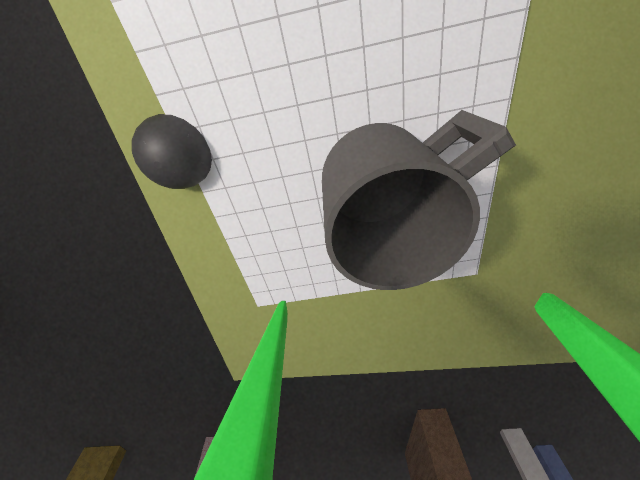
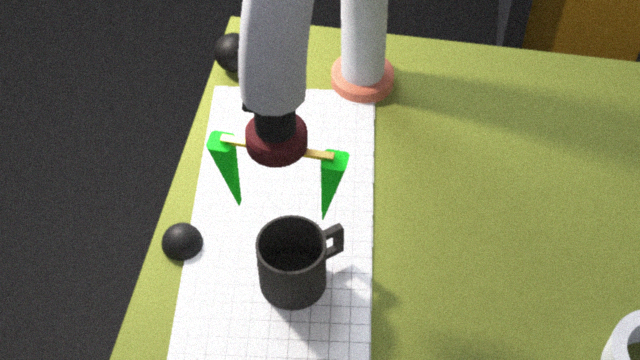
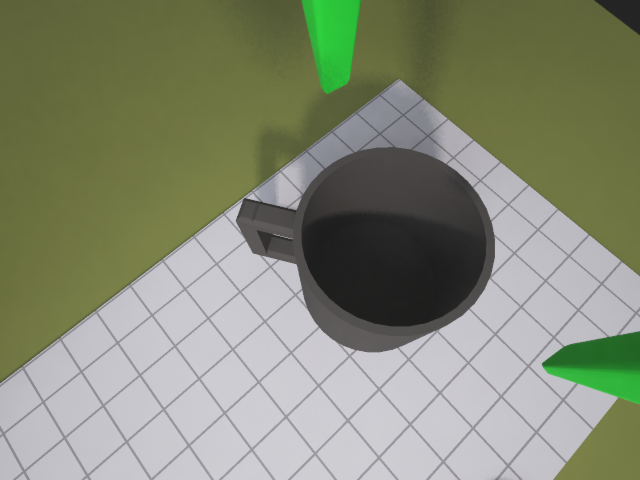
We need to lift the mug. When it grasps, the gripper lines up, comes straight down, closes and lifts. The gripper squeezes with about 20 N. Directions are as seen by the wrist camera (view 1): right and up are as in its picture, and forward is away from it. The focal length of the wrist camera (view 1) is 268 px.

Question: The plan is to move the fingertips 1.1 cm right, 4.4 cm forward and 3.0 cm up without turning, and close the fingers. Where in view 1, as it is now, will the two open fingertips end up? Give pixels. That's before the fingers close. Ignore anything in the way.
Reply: (317, 229) and (490, 224)

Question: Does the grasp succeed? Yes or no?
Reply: No
